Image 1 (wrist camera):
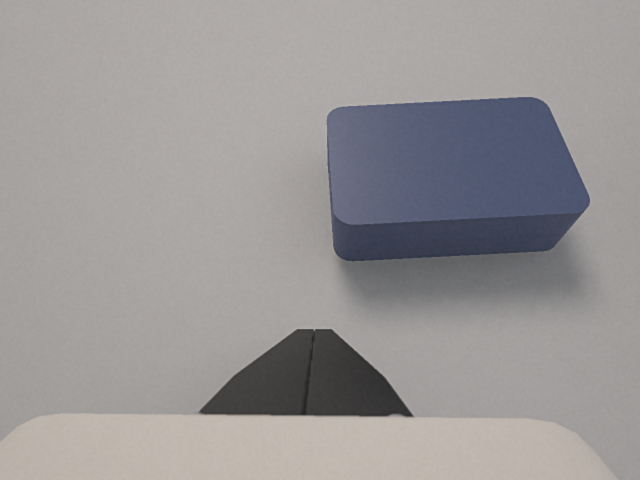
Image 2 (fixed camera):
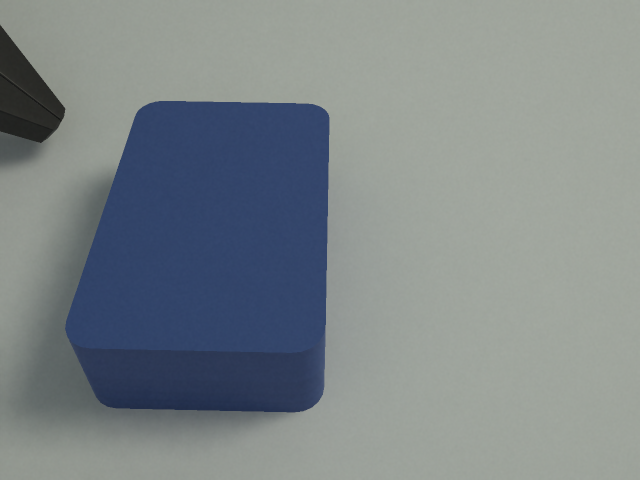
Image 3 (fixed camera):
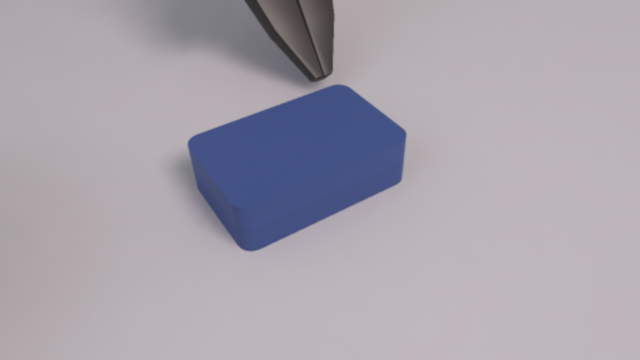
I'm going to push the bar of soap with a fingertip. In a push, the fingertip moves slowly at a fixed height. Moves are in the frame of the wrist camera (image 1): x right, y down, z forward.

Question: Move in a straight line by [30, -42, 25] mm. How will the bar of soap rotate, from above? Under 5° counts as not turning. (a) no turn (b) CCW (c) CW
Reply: c
